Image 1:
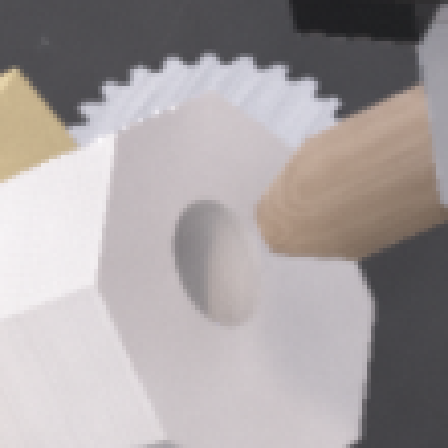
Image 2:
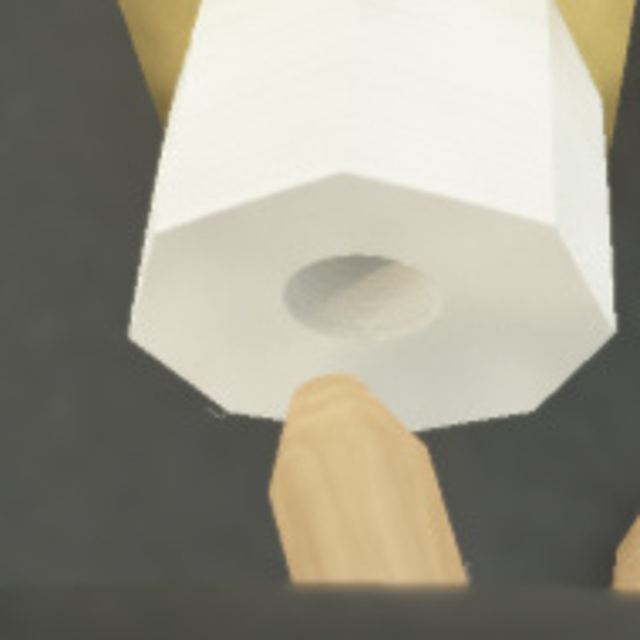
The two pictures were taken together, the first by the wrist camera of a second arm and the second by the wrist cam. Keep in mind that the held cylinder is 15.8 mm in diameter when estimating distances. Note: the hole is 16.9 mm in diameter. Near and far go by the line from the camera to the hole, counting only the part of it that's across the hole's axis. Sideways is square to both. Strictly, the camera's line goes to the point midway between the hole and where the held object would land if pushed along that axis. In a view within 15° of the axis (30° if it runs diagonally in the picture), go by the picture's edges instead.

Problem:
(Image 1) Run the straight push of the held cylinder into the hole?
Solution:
No. Swing the held cylinder's back end 4° down in the image and 18° towards the camera, pivoting on its tip. Shift the held cylinder 2.0 mm down in the image and 4.1 mm away from the camera. Then guide it straight in.
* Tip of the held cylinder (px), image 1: [268, 228]
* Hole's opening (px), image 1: [219, 263]
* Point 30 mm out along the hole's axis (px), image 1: [391, 200]
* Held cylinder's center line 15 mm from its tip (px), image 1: [371, 181]
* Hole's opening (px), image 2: [361, 300]
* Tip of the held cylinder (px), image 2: [324, 390]
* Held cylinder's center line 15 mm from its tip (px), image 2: [363, 526]
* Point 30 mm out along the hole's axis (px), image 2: [346, 558]
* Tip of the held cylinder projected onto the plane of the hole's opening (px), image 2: [333, 281]
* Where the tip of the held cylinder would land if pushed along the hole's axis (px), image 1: [195, 256]

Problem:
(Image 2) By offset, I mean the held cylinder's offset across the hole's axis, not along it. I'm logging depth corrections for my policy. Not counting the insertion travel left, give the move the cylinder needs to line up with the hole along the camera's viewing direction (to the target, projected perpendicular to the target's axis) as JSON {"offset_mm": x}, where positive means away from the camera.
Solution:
{"offset_mm": 3.3}

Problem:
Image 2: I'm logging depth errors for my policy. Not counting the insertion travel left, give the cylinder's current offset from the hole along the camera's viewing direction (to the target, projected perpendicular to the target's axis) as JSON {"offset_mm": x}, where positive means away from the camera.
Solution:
{"offset_mm": -3.3}
